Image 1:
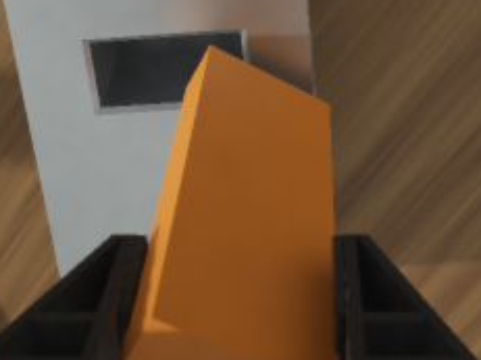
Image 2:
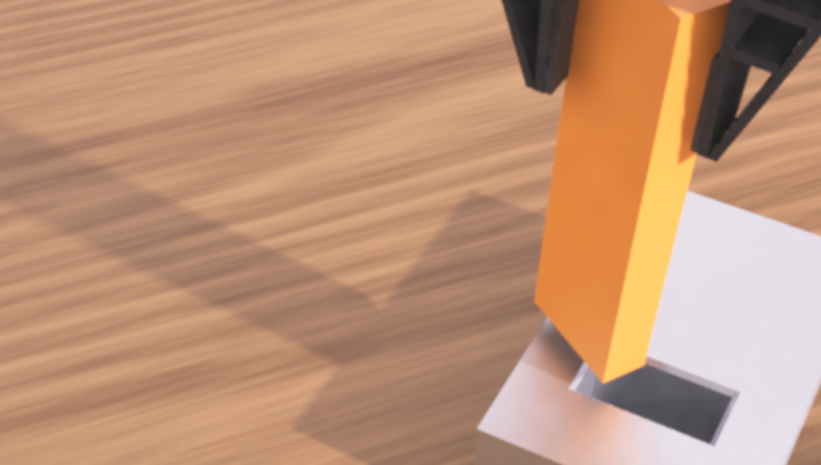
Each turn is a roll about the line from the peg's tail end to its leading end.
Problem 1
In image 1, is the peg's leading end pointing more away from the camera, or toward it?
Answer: away
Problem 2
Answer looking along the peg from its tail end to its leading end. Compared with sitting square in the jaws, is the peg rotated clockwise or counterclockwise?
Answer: clockwise
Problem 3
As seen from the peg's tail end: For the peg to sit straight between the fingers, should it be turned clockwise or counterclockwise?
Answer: counterclockwise
